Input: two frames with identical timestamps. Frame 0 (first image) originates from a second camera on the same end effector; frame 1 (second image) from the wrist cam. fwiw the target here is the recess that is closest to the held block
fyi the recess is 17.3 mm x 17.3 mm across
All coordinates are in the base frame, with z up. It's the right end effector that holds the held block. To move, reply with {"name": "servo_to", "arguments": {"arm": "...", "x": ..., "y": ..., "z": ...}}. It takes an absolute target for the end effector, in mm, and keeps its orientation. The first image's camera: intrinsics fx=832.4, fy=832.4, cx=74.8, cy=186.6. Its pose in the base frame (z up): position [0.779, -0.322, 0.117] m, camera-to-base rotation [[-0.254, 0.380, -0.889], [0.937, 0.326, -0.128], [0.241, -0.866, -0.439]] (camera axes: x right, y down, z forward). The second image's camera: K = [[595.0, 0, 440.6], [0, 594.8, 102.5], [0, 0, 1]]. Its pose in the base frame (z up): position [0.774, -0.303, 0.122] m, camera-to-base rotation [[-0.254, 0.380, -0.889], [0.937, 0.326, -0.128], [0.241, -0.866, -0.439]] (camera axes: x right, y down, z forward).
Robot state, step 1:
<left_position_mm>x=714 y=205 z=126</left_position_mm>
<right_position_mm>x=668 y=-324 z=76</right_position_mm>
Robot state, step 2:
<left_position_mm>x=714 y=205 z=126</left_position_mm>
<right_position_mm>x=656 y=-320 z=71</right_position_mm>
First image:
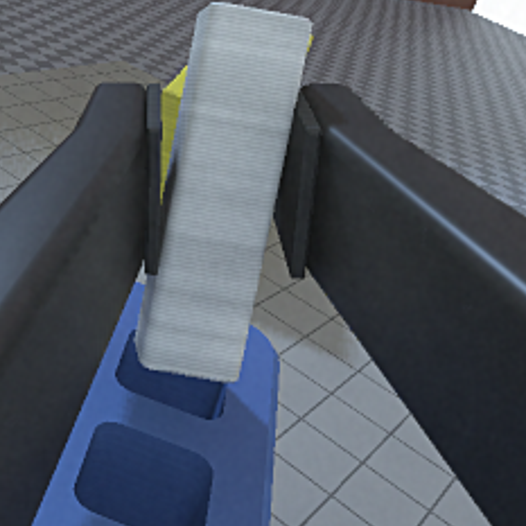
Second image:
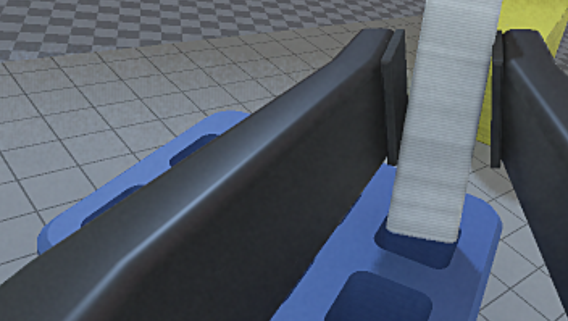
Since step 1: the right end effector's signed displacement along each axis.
x=-12 y=4 z=-5
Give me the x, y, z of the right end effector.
x=656 y=-320 z=71
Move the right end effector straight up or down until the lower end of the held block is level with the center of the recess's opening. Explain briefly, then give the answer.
Now at x=656 y=-320 z=71
Move by x=0 y=0 z=-5
x: 656 + 0 = 656
y: -320 + 0 = -320
z: 71 - 5 = 66
So: {"name": "servo_to", "arguments": {"arm": "right", "x": 656, "y": -320, "z": 66}}
